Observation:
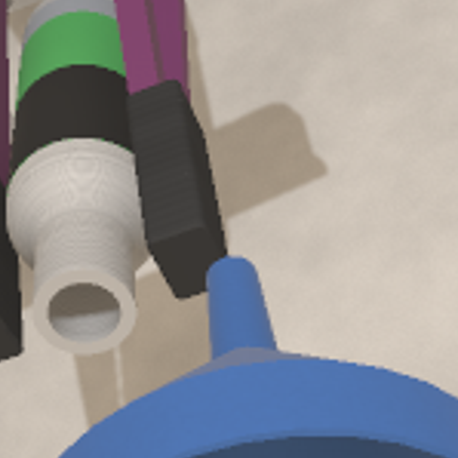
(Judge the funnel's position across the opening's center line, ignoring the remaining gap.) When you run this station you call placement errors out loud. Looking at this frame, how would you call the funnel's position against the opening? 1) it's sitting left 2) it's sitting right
2

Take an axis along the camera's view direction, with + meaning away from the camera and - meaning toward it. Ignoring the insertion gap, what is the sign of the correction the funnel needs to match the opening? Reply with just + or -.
+
